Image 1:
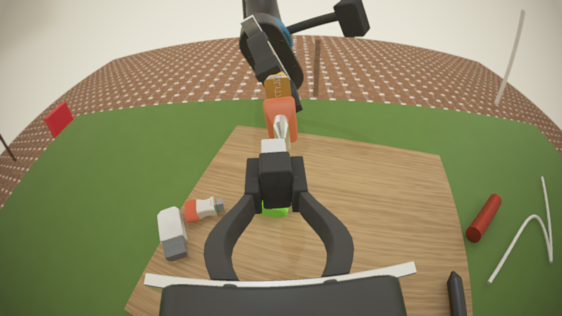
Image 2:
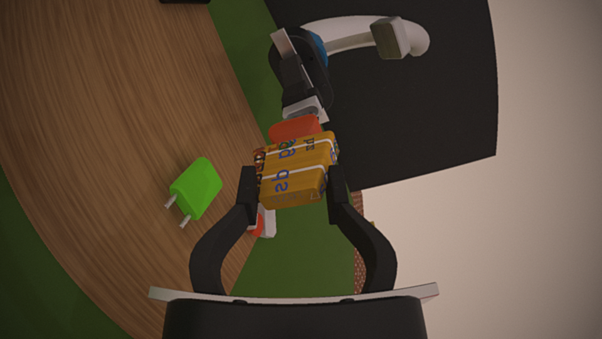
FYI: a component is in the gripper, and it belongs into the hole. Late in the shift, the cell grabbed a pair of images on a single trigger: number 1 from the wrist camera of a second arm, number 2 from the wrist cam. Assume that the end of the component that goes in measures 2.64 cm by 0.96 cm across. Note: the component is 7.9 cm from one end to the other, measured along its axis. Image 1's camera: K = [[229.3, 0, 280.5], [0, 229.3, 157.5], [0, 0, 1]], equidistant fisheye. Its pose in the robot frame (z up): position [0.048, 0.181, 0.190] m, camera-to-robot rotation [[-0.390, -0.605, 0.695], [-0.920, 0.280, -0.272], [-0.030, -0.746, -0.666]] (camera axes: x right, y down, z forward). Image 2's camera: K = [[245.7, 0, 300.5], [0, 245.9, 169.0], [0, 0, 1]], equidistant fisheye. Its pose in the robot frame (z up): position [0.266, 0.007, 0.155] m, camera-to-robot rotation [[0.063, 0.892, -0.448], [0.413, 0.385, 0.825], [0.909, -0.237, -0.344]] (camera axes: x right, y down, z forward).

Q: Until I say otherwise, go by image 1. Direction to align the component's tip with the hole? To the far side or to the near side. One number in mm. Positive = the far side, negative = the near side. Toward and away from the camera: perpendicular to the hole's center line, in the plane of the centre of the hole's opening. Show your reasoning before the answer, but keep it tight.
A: Image 1: tip at (282, 144), hole at (273, 158)
Image 2: tip at (299, 116), hole at (302, 115)
Let g be the gap along the axis, d the offset away from image 1's camera, and s the offset to the right in image 1
s ≈ 6.2 mm
In image 1 it looks 8.1 mm out along the axis: 0.71 g - 0.7 d + 0.02 s = 8.1
In image 2 it looks -2.1 mm across the axis (right is positive): -0.93 d - 0.38 s = -2.1
Solving: g = 11.0 mm, d = -0.3 mm
Final answer: +0.3
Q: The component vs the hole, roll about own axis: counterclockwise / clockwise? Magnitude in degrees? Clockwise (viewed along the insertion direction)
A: 6° clockwise
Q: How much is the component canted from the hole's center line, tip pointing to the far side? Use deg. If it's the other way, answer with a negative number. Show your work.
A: Tip at (282, 144)
50 mm back along its center line: (280, 103)
If it were straight, that would be at (277, 102)
The difference has a component of 1.8 px to the far side
At about 1.07 px/mm, that's 1.8 / 1.07 = 1.7 mm
Its rear end leans asin(1.7 / 50) = 2° that way, so its tip points to the near side
Final answer: -2
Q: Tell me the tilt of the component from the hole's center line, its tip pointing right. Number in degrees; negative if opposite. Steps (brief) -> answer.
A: Tip at (282, 144)
50 mm back along its center line: (280, 103)
If it were straight, that would be at (277, 102)
The difference has a component of 2.7 px right
At about 1.27 px/mm, that's 2.7 / 1.27 = 2.1 mm
Its rear end leans asin(2.1 / 50) = 2° that way, so its tip points left
Final answer: -2
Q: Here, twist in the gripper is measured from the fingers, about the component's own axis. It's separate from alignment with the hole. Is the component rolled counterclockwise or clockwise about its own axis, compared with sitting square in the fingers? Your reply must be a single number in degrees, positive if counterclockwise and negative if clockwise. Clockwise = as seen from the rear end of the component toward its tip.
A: +20
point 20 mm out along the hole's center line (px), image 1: (272, 136)
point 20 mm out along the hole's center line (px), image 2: (302, 129)
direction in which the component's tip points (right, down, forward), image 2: [0.06, -0.69, 0.73]
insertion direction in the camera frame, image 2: [0.01, -0.71, 0.71]
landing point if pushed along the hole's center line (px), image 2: (299, 108)
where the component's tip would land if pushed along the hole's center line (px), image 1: (284, 156)
